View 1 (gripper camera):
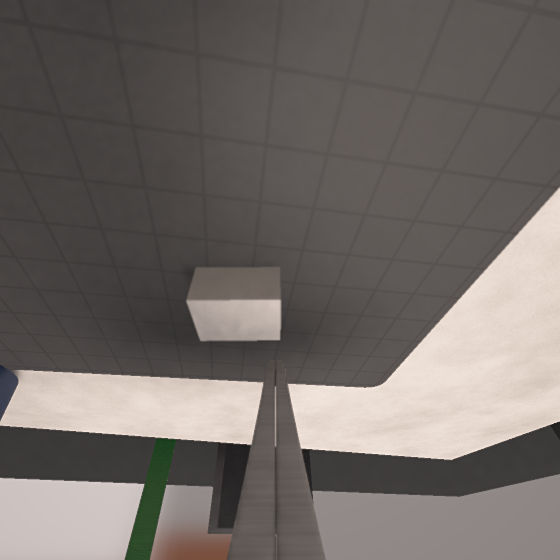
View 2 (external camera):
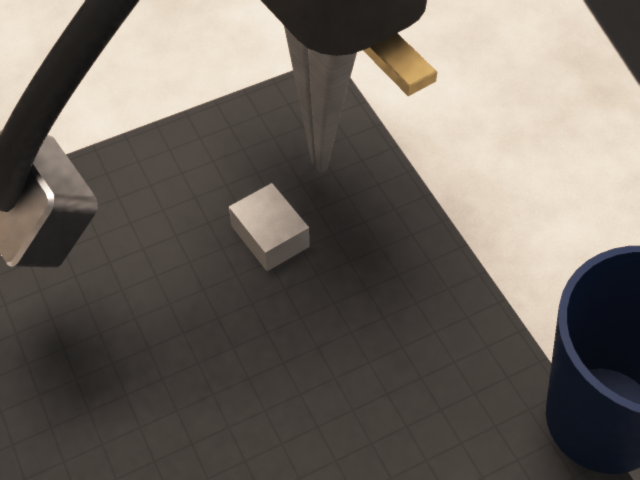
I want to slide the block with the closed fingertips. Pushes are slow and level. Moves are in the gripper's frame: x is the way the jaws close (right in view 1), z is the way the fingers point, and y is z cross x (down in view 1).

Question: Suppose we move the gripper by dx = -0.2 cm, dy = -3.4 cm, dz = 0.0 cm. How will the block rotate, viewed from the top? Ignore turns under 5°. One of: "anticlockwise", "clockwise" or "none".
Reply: anticlockwise

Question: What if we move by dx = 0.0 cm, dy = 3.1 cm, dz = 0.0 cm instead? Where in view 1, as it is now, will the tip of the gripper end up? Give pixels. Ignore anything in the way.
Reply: (275, 390)

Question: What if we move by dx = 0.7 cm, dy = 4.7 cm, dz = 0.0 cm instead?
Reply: (287, 402)

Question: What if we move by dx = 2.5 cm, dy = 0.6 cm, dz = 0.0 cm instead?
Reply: (326, 367)

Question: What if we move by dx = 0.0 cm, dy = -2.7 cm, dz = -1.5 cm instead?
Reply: (275, 361)
